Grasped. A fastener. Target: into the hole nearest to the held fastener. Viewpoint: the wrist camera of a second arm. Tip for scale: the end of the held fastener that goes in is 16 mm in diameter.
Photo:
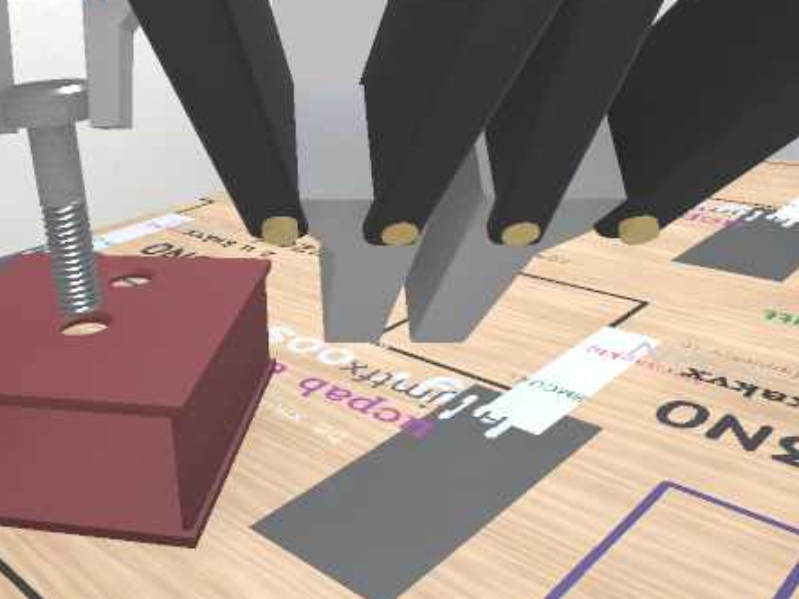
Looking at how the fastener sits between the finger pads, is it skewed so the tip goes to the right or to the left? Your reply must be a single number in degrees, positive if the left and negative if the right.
-1
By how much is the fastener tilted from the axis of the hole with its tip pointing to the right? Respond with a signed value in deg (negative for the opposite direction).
1
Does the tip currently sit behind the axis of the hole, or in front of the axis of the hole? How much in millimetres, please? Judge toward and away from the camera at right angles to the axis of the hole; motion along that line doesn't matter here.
0.1 mm in front
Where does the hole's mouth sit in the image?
[83, 322]
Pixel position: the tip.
[80, 307]
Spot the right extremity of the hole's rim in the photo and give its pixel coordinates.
[107, 319]
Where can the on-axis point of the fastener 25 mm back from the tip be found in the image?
[69, 240]
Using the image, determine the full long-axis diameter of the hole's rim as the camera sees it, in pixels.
49
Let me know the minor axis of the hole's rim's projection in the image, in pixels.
18
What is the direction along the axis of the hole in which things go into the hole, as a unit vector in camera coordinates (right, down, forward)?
[0.06, 0.91, 0.41]
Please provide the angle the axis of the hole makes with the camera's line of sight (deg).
68
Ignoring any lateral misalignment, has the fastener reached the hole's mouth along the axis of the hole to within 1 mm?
No
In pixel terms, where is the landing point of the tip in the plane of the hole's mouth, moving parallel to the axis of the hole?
[82, 322]
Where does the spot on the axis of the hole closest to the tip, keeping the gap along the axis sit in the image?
[81, 307]
